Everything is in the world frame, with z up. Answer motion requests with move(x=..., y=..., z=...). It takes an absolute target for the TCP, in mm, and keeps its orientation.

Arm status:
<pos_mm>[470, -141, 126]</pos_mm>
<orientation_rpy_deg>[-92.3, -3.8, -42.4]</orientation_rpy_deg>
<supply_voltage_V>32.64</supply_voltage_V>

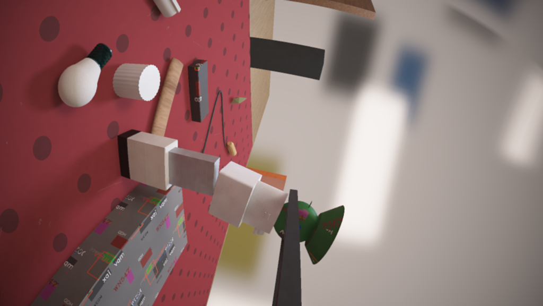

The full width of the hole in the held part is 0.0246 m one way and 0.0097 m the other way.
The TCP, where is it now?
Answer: [470, -141, 126]

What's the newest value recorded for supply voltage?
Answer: 32.64 V

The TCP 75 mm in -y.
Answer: move(x=470, y=-216, z=126)
